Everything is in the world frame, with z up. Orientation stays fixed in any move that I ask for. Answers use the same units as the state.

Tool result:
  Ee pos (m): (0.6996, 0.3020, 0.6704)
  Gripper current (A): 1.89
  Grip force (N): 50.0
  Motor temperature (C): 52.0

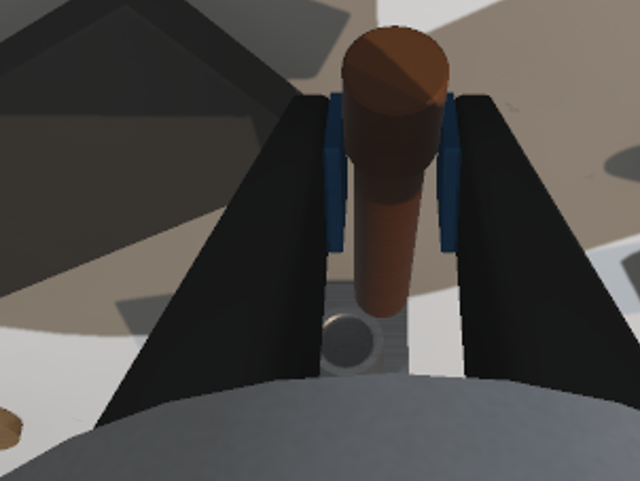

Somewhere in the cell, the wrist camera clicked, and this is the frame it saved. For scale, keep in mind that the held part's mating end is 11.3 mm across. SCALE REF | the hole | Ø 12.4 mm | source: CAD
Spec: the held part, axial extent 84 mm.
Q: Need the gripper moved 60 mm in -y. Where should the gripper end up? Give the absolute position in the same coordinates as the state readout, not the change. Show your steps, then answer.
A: Now at (0.6996, 0.3020, 0.6704)
Move by (0.0000, -0.0600, 0.0000)
x: 0.6996 + 0.0000 = 0.6996
y: 0.3020 - 0.0600 = 0.2420
z: 0.6704 + 0.0000 = 0.6704
Final answer: (0.6996, 0.2420, 0.6704)
